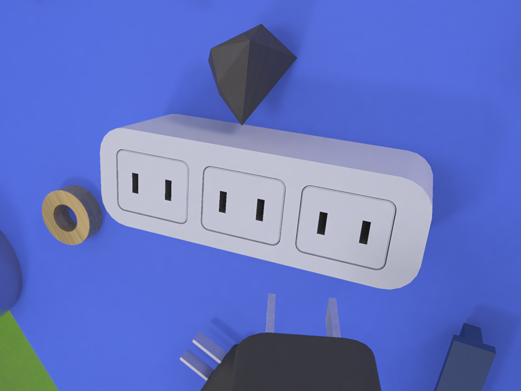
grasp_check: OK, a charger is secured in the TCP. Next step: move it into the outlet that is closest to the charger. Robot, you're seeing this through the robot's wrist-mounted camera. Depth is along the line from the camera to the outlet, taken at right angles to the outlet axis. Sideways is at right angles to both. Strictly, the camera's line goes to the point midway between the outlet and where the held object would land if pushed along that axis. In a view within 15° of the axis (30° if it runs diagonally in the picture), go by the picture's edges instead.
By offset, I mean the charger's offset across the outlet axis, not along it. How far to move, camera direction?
2.1 mm toward the camera.

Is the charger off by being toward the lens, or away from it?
Away from the lens, 2.1 mm.

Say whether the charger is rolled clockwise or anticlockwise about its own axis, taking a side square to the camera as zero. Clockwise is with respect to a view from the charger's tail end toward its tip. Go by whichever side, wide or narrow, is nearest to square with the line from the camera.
Clockwise

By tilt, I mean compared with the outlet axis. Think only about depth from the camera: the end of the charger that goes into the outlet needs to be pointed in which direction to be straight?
Away from the camera

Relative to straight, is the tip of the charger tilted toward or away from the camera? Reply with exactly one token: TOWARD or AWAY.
TOWARD

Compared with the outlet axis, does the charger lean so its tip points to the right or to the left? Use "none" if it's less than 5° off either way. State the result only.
Left

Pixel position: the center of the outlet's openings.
[343, 227]

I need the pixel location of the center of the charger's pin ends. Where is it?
[300, 305]

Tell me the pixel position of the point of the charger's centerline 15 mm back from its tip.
[302, 363]

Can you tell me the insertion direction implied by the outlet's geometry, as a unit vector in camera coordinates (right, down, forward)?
[0.34, -0.30, 0.89]

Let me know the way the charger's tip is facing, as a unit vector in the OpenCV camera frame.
[0.05, -0.51, 0.86]

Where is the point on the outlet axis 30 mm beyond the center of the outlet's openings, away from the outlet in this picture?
[320, 273]

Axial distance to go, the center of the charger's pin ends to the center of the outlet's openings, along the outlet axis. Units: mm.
42.5 mm

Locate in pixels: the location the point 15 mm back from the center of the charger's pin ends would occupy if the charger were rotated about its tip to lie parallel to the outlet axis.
[279, 346]

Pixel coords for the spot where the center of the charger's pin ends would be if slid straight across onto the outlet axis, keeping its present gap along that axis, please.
[307, 299]
